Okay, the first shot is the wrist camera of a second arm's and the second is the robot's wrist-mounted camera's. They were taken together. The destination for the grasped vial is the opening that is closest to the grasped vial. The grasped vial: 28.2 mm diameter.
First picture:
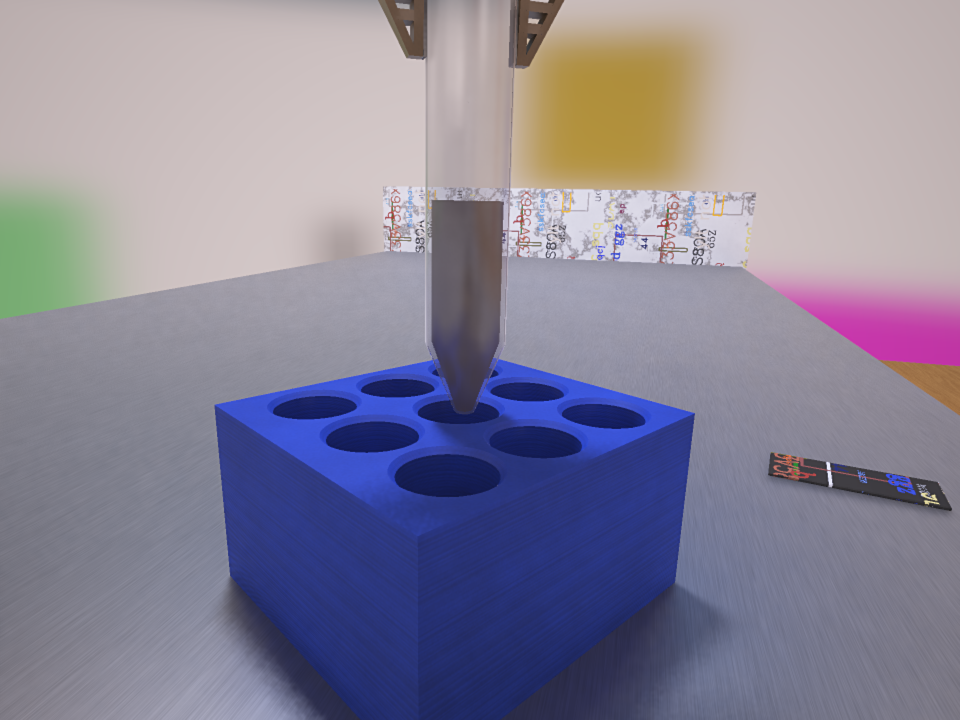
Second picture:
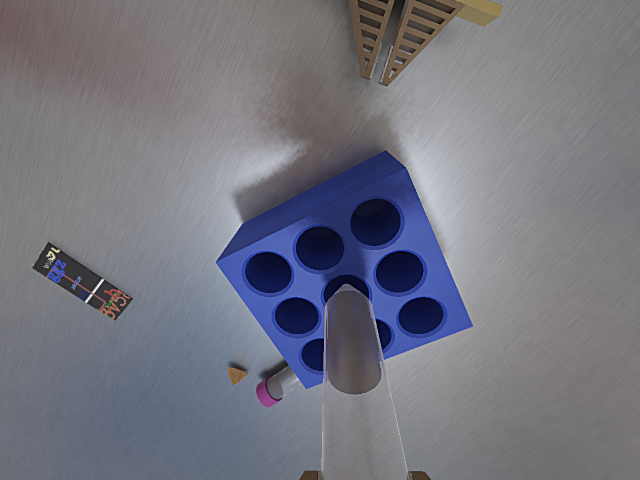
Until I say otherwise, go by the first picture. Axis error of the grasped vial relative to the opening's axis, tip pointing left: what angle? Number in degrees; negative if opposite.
0
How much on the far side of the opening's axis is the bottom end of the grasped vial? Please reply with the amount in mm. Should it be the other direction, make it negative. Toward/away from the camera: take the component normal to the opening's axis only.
-7
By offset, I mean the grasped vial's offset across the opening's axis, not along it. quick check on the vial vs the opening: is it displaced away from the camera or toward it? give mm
toward the camera, 7 mm
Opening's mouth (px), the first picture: (458, 407)
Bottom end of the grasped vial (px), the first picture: (464, 411)
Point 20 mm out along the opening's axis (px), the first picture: (459, 355)
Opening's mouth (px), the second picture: (346, 296)
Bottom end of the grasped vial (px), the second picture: (346, 288)
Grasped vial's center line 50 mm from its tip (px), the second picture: (351, 339)
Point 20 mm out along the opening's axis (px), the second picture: (348, 314)
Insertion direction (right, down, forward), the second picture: [0.02, -0.39, 0.92]
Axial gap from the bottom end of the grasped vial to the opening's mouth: 1 mm
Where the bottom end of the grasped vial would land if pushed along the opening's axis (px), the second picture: (346, 287)
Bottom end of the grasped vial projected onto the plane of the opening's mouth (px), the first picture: (464, 414)
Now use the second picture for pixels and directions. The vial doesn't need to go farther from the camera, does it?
Yes, it does.
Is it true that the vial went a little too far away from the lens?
No
